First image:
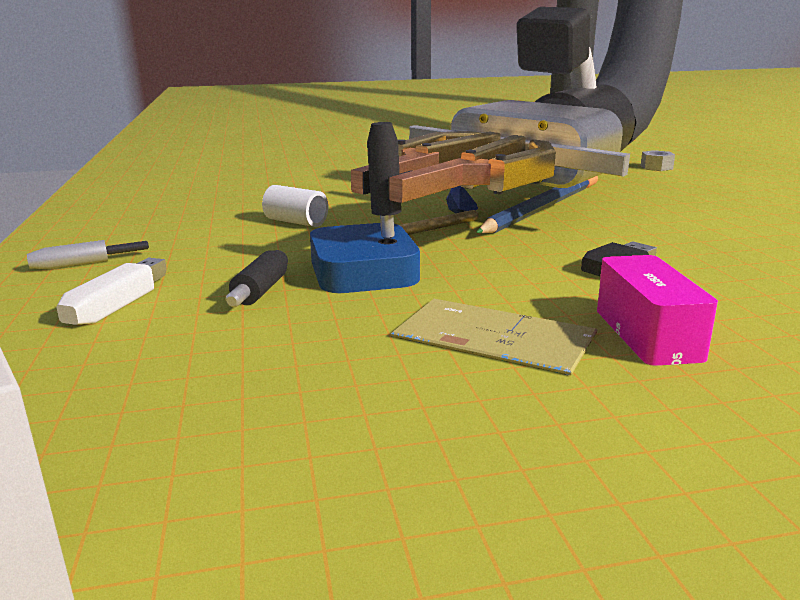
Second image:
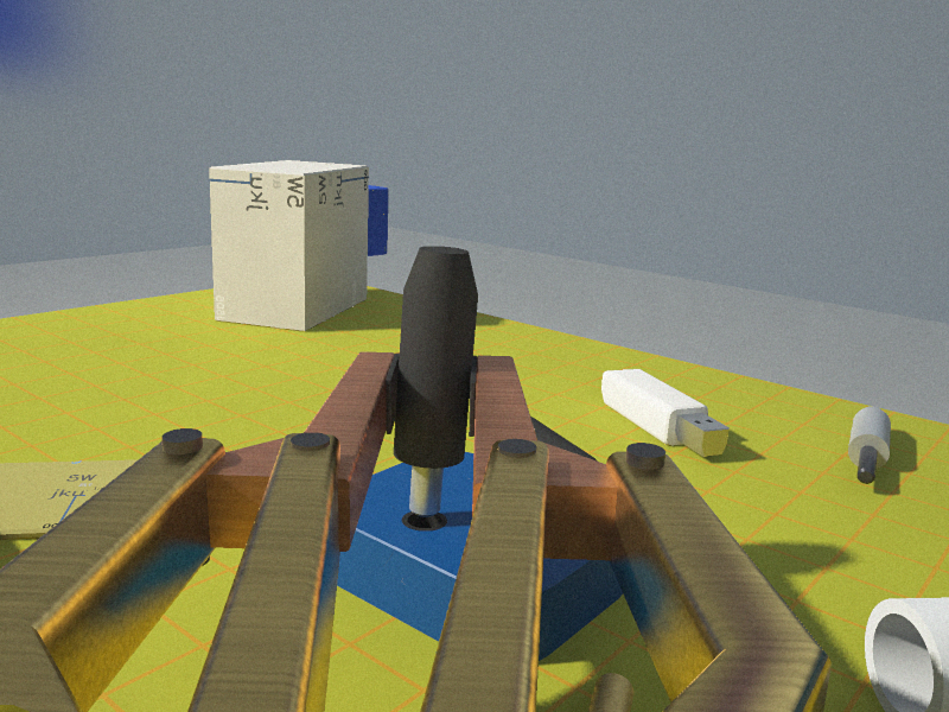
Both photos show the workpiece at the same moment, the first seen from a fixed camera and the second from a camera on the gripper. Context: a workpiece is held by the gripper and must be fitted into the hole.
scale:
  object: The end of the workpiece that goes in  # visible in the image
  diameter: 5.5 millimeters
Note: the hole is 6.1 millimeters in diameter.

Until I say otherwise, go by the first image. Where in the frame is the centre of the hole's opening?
(387, 241)
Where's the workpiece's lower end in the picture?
(387, 237)
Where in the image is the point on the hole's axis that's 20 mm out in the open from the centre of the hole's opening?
(386, 194)
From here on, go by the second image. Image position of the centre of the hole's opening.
(424, 520)
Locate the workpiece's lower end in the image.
(424, 512)
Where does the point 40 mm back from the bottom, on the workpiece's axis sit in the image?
(441, 289)
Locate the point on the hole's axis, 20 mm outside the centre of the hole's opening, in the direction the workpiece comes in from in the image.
(428, 414)
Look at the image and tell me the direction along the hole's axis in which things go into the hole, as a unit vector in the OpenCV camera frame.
[-0.05, 0.96, 0.28]
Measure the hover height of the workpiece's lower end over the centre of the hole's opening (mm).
2 mm
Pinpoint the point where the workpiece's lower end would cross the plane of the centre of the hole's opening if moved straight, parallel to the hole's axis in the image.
(424, 520)
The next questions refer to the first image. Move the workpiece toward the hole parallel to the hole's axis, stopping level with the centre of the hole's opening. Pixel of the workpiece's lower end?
(388, 241)
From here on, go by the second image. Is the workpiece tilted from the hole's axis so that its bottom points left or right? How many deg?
left, 2°
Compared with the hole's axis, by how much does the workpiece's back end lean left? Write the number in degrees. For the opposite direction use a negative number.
-2
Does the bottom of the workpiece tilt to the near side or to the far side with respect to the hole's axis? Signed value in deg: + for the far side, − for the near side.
-1
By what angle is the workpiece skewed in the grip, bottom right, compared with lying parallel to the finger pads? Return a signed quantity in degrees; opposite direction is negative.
-3
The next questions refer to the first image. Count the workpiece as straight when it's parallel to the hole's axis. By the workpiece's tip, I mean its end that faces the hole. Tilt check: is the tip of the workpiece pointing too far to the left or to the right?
right
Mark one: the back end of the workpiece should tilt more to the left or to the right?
right
